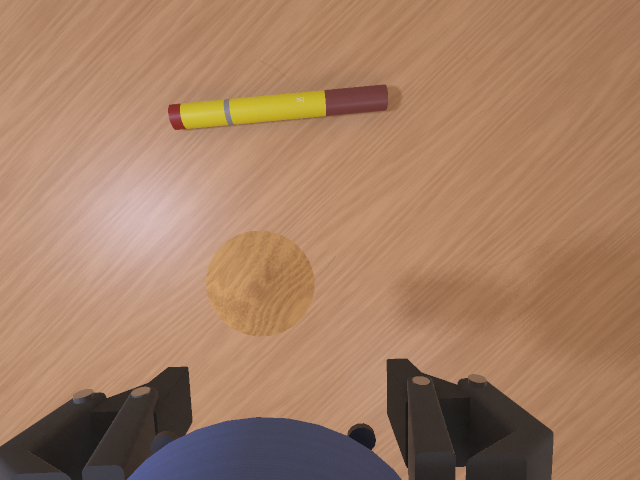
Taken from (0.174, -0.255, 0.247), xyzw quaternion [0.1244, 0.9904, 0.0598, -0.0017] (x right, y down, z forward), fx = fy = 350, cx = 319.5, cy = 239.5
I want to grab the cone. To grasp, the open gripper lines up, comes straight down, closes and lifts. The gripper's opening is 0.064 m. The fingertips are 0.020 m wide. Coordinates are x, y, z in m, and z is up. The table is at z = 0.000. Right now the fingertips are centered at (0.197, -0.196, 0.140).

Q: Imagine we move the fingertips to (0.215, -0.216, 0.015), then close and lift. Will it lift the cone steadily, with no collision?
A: No.

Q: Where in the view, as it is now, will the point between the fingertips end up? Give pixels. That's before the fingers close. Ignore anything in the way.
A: (268, 269)
